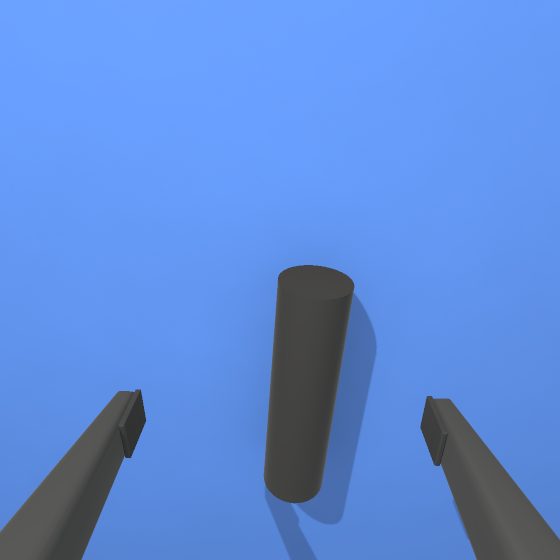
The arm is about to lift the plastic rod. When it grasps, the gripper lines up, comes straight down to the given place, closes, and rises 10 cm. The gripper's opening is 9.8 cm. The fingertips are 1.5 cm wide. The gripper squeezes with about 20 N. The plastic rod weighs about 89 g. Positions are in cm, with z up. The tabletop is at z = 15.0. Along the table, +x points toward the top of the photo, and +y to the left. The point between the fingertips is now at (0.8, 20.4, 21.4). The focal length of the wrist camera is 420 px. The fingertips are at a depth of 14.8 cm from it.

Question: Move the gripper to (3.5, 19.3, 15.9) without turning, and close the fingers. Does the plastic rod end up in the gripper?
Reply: Yes

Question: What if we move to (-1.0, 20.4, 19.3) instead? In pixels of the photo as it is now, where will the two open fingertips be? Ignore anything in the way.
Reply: (165, 402) and (402, 407)
